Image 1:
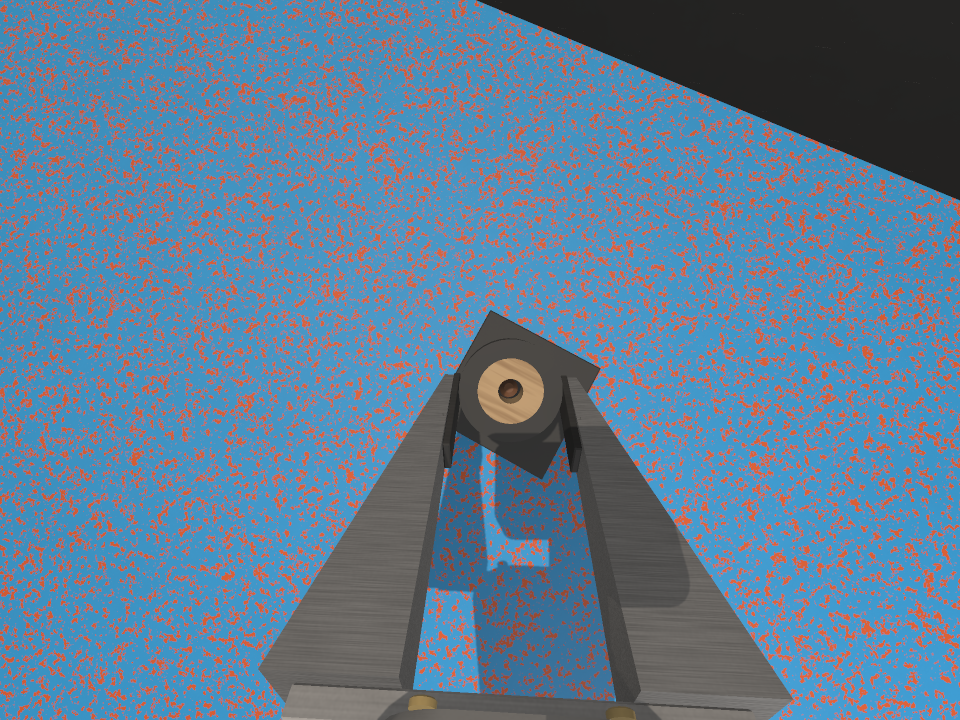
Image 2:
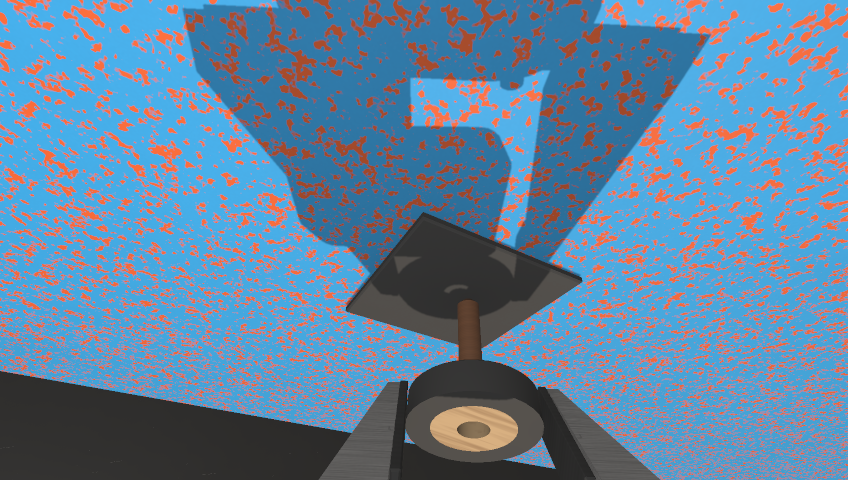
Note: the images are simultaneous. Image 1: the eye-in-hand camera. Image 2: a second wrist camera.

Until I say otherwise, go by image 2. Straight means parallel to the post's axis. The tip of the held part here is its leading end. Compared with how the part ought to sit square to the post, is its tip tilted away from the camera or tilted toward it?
Away from the camera
